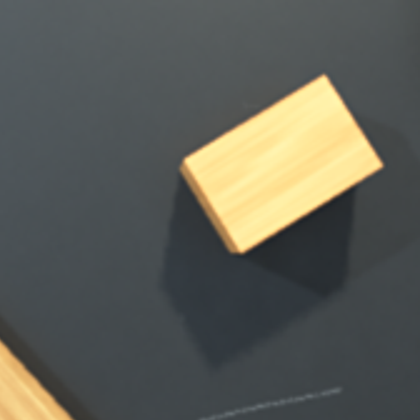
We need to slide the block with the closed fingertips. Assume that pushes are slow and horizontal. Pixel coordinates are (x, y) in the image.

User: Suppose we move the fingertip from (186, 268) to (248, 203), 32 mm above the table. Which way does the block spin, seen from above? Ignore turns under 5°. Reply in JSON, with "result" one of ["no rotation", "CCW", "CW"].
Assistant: {"result": "no rotation"}
